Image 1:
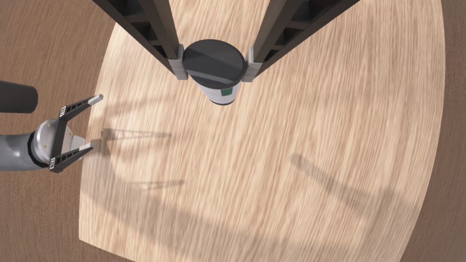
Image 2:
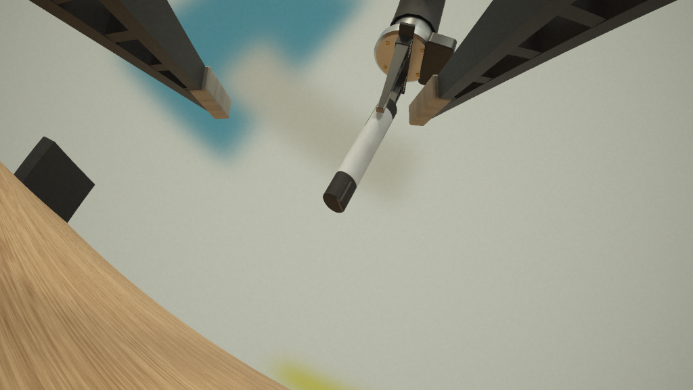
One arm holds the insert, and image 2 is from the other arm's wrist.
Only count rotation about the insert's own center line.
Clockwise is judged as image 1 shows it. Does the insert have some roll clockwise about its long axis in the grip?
Yes
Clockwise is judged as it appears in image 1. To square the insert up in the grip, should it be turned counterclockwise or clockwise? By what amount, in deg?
13° counterclockwise
